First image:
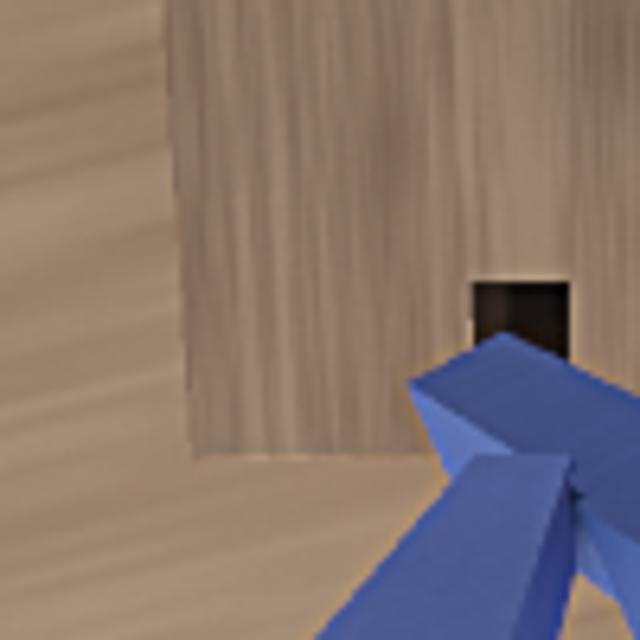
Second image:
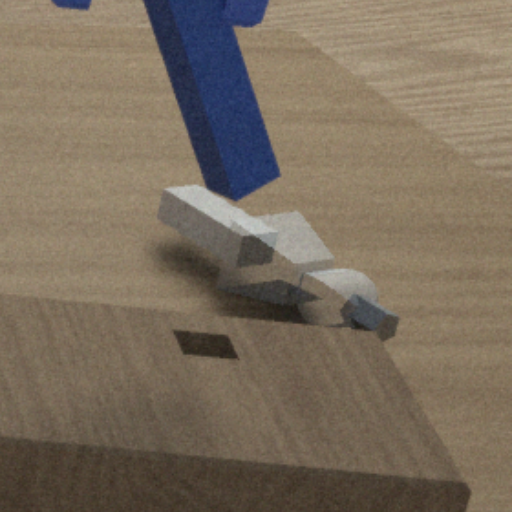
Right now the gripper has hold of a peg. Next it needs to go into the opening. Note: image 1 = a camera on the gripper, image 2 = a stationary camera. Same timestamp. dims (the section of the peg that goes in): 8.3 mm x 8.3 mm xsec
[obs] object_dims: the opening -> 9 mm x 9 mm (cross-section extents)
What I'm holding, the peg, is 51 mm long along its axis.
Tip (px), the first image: (476, 404)
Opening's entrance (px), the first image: (521, 328)
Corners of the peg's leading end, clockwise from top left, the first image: (405, 382), (503, 331), (542, 424), (448, 477)
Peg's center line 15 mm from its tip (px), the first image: (553, 451)
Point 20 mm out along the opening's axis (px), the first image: (489, 380)
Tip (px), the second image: (243, 182)
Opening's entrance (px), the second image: (205, 344)
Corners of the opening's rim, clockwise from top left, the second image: (172, 329), (227, 335), (239, 360), (183, 354)
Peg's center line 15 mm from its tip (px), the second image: (215, 97)
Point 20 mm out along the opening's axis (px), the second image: (233, 228)
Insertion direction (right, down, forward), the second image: [-0.11, 0.88, 0.46]
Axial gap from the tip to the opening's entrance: 27.6 mm
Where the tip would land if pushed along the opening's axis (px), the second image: (204, 344)
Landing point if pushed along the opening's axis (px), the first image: (522, 328)
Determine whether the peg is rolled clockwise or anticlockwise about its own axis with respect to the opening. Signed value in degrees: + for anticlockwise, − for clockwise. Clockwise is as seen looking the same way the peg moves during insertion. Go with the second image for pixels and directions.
21
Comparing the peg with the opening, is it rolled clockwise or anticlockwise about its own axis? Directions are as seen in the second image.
Anticlockwise
